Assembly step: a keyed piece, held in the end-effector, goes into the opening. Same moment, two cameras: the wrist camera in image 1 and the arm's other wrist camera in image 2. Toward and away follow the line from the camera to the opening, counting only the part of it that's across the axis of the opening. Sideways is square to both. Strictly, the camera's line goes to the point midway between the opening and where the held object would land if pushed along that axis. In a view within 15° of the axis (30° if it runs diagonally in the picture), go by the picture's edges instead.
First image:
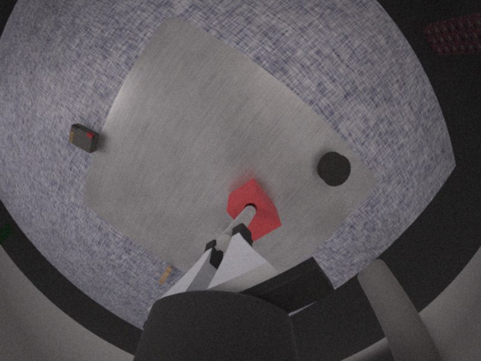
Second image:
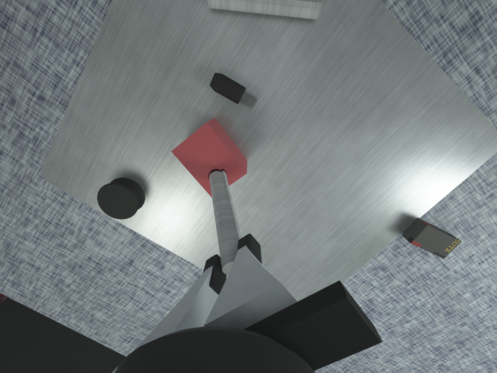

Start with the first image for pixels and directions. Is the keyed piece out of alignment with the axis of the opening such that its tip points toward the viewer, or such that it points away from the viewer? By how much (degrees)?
Away, 17.1°

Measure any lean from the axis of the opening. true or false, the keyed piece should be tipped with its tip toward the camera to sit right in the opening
true

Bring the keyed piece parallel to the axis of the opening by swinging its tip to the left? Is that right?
Yes
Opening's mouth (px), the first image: (250, 208)
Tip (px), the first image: (249, 211)
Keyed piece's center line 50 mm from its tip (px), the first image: (240, 224)
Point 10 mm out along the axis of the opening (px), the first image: (250, 213)
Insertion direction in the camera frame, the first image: [0.00, -0.37, 0.93]
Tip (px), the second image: (216, 177)
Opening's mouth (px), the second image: (216, 176)
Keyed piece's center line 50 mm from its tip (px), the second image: (223, 215)
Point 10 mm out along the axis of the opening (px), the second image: (215, 180)
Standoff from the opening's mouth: 4.2 mm
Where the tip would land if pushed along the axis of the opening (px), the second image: (217, 175)
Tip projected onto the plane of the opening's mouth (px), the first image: (249, 209)
